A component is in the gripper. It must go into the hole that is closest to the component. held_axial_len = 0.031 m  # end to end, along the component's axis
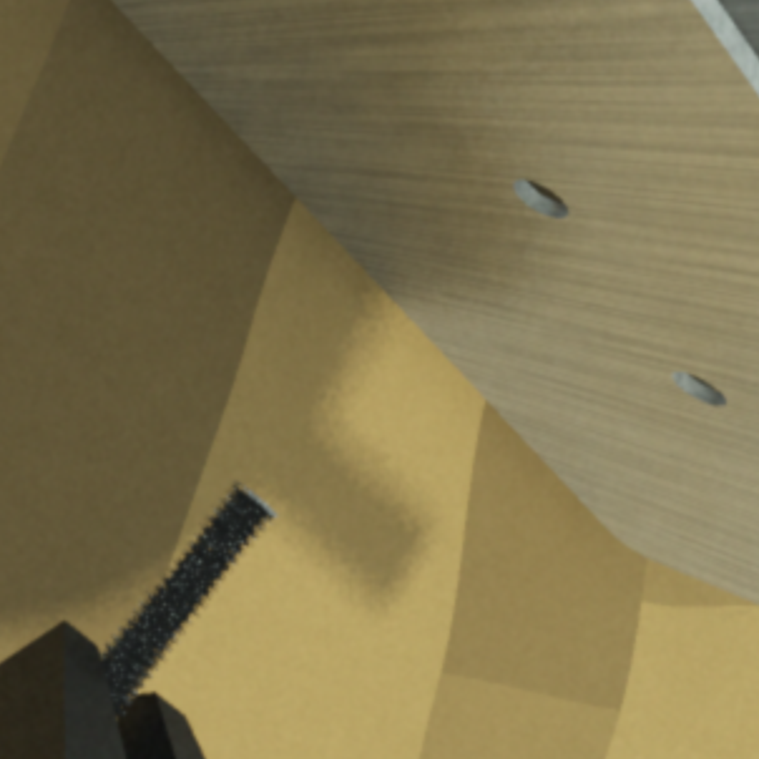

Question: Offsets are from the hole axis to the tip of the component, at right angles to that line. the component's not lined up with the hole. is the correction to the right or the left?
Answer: to the right
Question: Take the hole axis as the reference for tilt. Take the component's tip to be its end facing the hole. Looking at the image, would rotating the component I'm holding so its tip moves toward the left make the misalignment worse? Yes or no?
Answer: No
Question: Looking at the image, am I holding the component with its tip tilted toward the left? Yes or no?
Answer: No
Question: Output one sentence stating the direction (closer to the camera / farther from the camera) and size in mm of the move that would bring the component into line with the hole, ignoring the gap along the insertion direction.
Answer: Move it 5.2 mm closer to the camera.
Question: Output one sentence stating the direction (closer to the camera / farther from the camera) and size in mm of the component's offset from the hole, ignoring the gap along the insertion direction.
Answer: The component is 5.2 mm farther from the camera.
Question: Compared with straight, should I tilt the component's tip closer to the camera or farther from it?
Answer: Farther from the camera.
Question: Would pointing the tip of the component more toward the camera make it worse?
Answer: Yes
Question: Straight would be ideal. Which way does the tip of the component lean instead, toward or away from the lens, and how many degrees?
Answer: Toward the lens, 3°
